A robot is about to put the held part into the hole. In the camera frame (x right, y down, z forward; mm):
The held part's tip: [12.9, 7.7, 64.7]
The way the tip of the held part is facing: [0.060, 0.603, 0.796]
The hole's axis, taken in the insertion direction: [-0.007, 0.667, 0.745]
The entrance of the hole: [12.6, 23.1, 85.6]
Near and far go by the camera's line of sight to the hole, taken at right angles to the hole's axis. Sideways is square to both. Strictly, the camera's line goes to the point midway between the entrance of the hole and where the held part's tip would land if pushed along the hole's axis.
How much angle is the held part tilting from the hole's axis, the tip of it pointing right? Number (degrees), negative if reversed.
2
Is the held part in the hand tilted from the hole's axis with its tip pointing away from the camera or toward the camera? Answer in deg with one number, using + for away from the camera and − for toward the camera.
6
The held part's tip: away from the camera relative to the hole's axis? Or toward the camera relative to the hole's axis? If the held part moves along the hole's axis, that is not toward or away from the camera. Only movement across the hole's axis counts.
Toward
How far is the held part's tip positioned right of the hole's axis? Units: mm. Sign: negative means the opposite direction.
0.9
